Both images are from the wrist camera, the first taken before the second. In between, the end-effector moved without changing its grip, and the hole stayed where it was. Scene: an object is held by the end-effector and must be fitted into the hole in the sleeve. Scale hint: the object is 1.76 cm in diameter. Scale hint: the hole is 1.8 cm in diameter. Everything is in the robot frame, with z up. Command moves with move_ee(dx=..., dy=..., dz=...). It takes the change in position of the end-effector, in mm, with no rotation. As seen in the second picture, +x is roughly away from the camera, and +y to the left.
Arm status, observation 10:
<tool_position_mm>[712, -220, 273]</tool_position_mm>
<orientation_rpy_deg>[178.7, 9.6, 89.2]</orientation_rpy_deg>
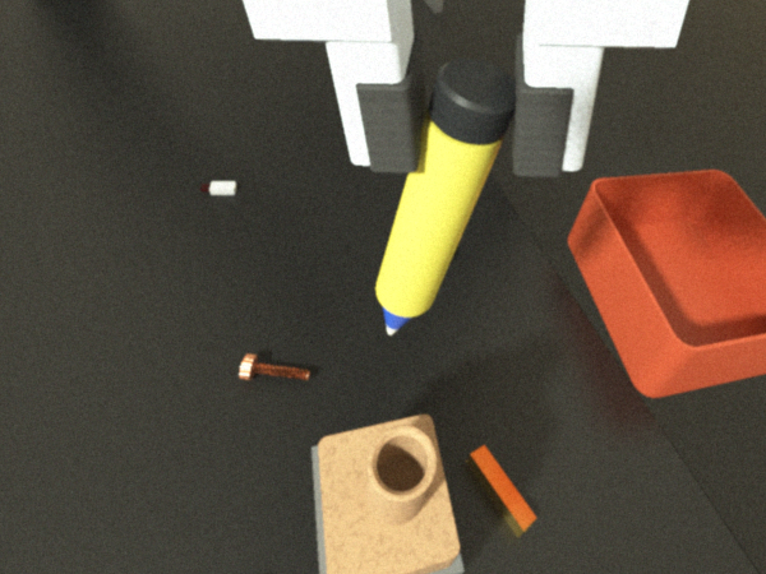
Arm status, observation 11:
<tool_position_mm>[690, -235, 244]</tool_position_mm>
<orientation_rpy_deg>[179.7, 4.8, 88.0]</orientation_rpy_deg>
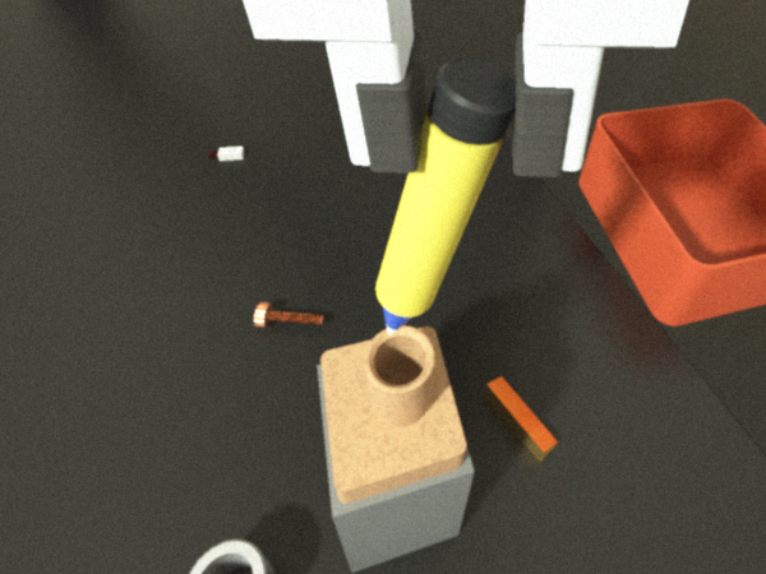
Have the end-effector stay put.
move_ee(dx=0, dy=0, dz=0)
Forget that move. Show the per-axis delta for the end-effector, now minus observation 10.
[-22, -15, -29]
